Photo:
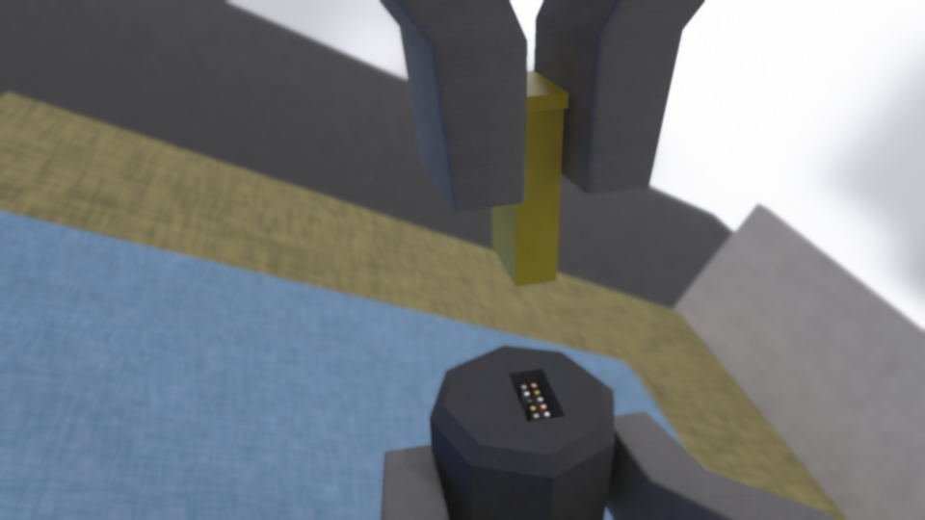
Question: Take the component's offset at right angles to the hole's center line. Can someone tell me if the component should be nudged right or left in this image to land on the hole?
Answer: It should be nudged right.

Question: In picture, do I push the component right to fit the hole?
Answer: Yes

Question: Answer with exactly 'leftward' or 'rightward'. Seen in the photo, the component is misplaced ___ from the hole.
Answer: leftward

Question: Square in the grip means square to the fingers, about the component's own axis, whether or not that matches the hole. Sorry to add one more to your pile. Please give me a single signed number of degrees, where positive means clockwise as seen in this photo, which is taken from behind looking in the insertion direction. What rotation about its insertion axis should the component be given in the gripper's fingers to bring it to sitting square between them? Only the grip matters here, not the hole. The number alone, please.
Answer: -3.1

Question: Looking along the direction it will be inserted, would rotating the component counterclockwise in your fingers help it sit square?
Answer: Yes

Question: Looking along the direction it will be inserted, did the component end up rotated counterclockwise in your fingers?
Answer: No

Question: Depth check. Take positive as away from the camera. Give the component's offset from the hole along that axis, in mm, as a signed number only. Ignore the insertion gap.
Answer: -2

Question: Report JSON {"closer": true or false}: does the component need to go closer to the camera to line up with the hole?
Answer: {"closer": false}
